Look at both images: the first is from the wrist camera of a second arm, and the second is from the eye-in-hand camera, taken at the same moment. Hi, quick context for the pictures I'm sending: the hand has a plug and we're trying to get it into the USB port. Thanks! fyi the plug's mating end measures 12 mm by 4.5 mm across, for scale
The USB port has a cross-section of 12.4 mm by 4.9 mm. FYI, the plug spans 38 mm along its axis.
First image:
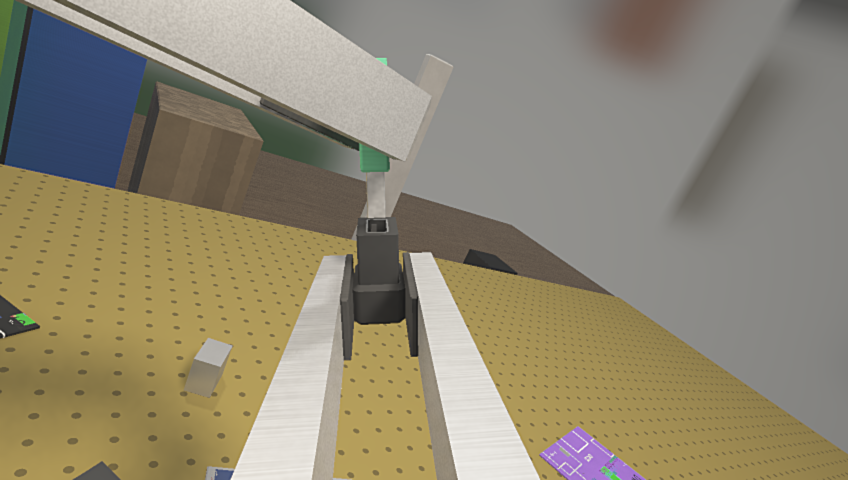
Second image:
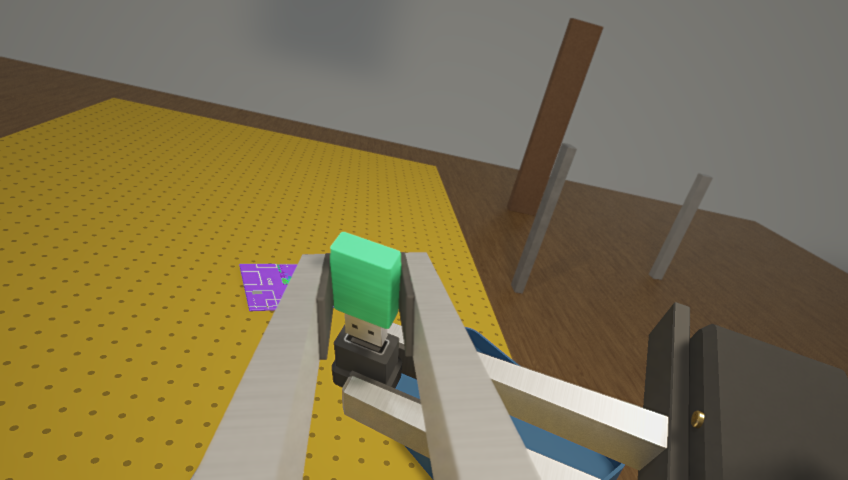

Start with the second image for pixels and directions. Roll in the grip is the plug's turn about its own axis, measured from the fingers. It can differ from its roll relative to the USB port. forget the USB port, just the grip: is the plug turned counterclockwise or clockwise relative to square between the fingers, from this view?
clockwise
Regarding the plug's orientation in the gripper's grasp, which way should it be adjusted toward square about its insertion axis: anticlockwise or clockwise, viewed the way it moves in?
Anticlockwise
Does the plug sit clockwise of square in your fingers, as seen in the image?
Yes
